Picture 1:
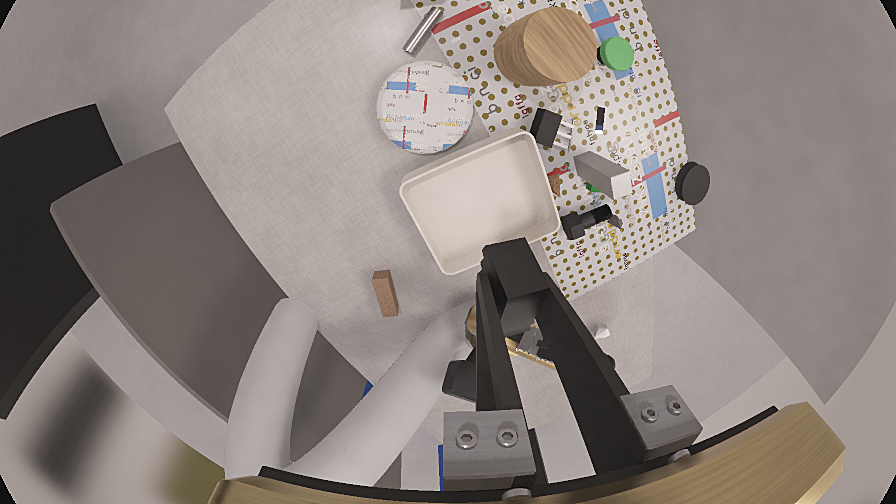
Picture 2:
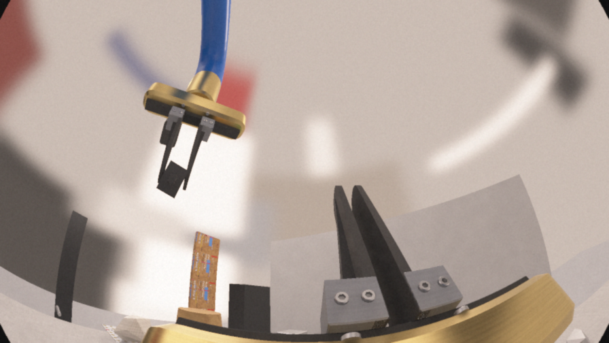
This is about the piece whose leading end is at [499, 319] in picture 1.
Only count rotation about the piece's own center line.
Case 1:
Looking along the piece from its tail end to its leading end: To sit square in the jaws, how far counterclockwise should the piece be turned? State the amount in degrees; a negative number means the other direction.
-15
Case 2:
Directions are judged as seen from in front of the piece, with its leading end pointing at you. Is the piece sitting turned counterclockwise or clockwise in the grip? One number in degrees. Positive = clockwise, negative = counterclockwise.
15
